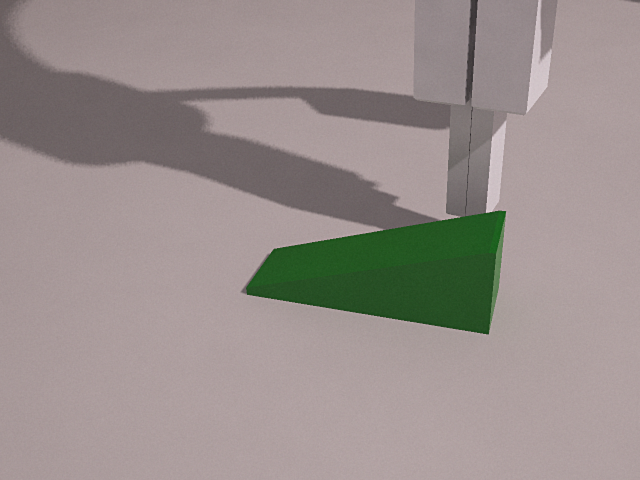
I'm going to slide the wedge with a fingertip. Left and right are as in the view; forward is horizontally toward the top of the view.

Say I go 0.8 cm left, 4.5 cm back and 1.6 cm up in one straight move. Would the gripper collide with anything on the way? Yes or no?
Yes
